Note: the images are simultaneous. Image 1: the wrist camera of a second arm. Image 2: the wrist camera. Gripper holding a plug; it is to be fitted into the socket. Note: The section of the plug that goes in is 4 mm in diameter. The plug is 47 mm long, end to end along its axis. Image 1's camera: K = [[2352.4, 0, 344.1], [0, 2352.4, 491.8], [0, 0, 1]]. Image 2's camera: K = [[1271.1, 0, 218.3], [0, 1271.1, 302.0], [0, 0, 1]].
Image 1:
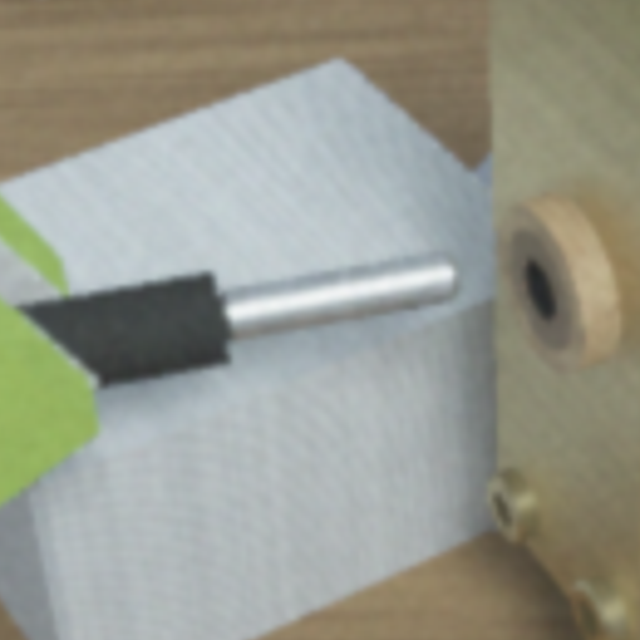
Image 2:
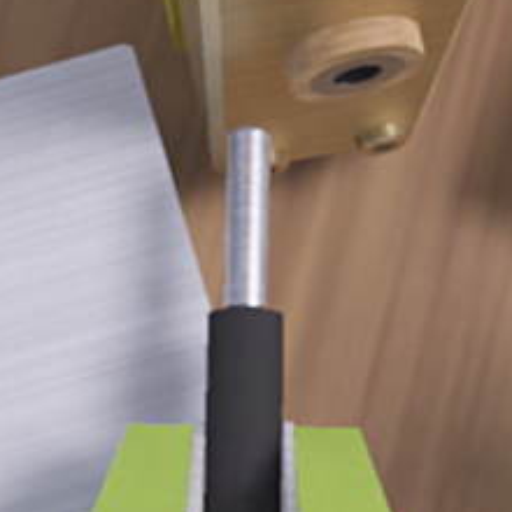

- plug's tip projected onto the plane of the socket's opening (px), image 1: [472, 268]
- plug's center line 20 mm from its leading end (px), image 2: [245, 335]
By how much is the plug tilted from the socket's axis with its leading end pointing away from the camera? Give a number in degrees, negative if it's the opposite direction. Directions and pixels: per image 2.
+2
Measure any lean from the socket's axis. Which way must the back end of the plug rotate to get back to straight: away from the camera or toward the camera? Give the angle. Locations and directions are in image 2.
Away from the camera, 2°
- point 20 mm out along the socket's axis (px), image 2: [407, 282]
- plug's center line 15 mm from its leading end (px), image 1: [260, 310]
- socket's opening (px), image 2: [357, 75]
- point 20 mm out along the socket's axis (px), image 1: [284, 380]
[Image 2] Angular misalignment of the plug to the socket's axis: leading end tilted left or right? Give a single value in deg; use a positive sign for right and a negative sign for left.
+13
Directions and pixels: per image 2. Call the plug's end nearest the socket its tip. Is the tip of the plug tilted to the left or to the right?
The tip is tilted to the right.
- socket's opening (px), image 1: [540, 290]
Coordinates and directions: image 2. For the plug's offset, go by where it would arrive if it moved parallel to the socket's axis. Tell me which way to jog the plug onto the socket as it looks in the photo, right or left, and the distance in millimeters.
Right, 11 millimeters
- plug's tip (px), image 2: [249, 130]
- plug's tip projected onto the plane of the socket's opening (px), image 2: [246, 115]
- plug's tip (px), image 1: [455, 274]
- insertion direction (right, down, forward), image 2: [-0.20, -0.96, 0.19]
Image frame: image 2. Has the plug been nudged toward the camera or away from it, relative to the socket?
Away from it
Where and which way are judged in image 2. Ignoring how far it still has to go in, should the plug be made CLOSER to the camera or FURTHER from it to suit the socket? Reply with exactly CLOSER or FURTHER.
CLOSER
